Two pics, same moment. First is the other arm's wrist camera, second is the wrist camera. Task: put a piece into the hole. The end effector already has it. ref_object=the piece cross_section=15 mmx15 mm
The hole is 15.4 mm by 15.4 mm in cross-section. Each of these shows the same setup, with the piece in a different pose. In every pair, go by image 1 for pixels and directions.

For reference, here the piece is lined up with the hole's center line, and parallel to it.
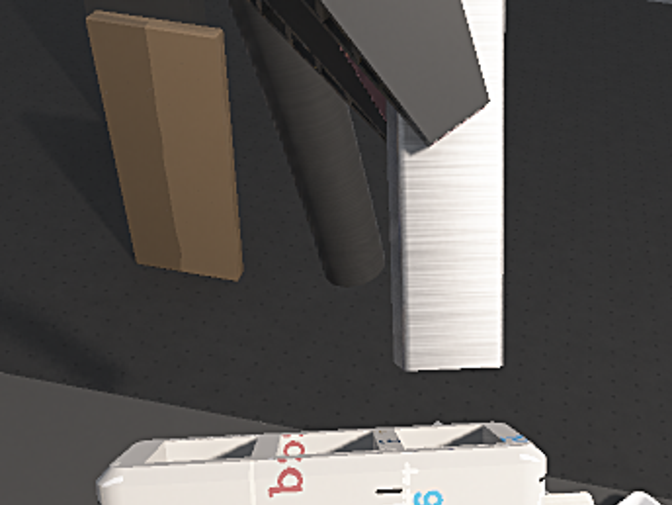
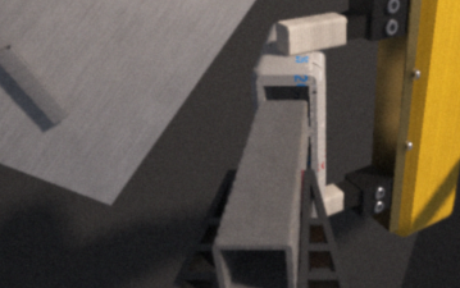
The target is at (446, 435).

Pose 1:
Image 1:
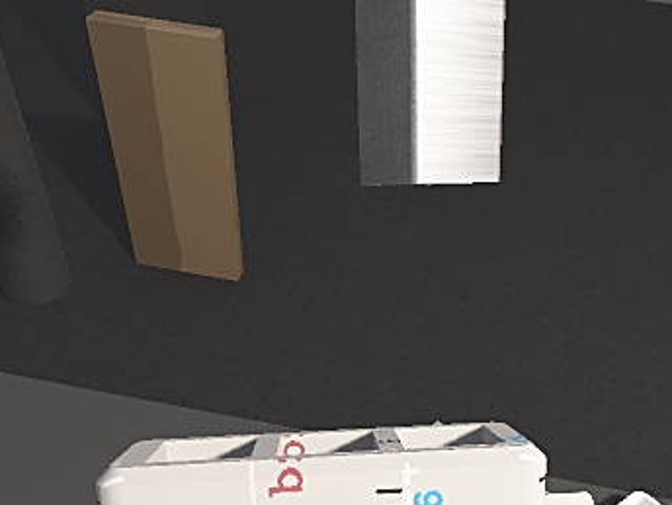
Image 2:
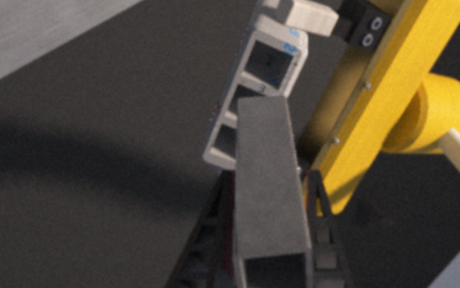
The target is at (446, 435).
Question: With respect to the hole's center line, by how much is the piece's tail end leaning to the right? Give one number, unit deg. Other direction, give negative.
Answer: +1
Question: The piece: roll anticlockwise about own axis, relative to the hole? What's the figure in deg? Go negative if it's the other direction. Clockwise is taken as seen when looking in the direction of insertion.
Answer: +26
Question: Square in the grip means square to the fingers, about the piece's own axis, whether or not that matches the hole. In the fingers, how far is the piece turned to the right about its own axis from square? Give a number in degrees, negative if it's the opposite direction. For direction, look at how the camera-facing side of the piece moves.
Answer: 0
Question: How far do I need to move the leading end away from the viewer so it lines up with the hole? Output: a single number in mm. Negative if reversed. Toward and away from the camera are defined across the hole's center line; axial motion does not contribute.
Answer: +2.8

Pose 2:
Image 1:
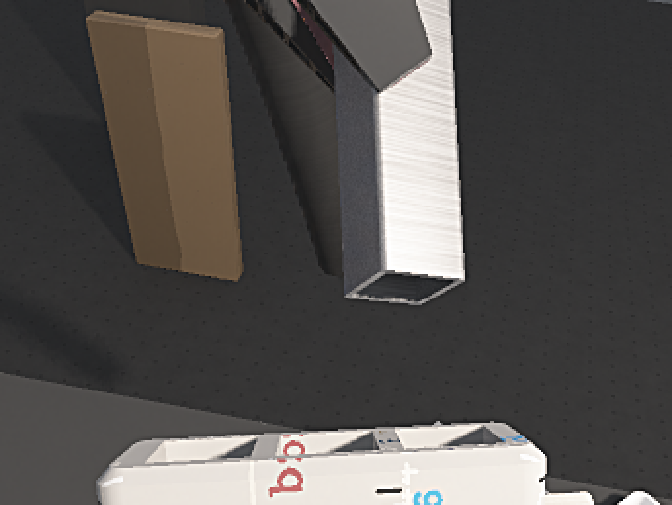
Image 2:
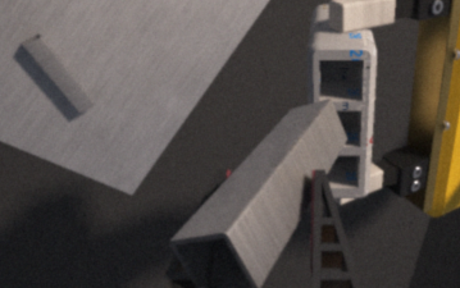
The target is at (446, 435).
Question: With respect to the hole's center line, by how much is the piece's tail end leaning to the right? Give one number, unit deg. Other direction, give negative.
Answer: -2
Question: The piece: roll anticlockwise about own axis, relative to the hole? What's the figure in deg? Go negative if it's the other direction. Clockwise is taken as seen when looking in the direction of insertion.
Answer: +23
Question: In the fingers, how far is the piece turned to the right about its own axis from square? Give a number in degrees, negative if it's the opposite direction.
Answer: +23
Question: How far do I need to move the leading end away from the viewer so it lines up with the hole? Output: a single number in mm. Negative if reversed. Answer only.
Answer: -6.7

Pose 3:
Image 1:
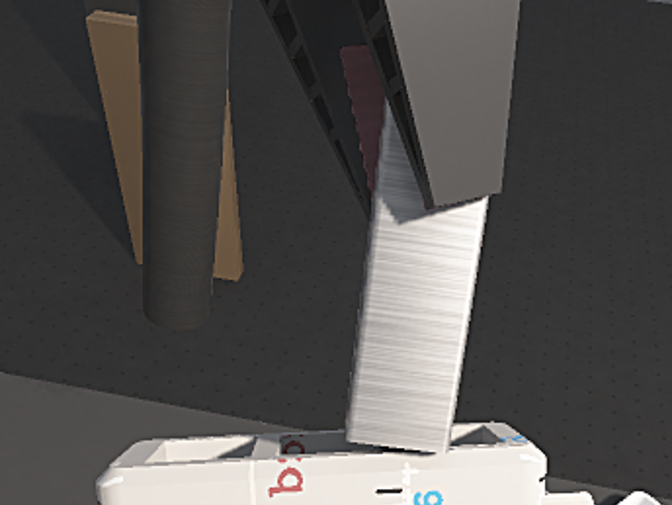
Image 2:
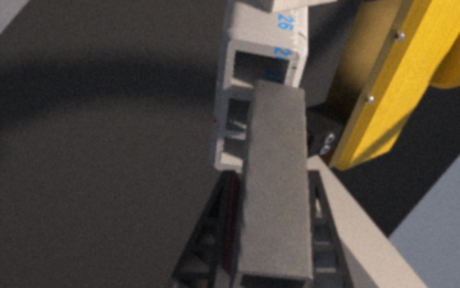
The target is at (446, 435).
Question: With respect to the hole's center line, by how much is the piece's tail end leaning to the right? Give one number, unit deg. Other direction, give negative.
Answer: +10
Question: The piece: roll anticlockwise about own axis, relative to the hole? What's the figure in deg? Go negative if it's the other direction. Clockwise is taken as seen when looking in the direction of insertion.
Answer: -2
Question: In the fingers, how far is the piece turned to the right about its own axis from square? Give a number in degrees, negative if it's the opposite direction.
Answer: -17
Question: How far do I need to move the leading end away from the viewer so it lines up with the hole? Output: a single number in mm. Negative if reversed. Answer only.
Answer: +7.5

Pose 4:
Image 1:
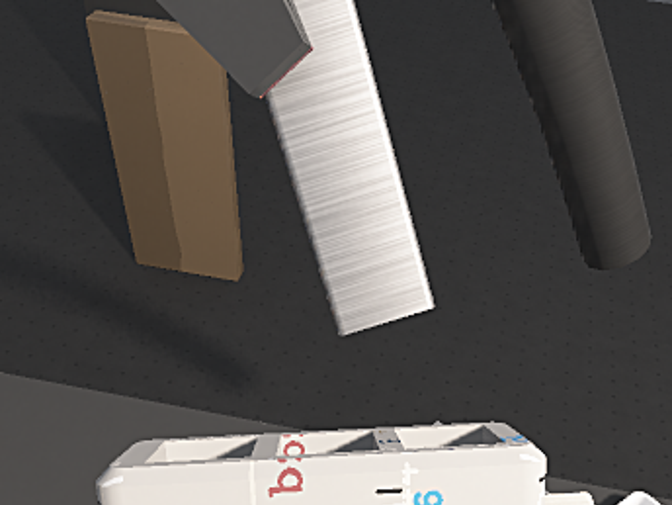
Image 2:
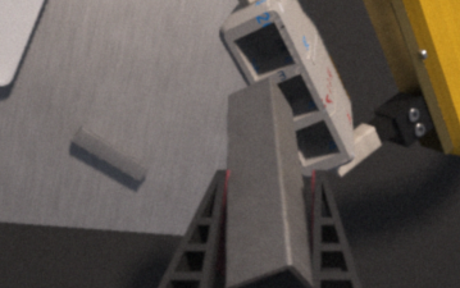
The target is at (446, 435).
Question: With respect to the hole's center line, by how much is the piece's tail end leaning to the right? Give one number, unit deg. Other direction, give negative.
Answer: -14
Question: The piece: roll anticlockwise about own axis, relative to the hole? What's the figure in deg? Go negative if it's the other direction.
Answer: -1
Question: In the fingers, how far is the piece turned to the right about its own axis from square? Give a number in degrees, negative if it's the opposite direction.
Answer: +22
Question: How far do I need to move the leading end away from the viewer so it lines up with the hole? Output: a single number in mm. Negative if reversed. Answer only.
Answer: -2.5
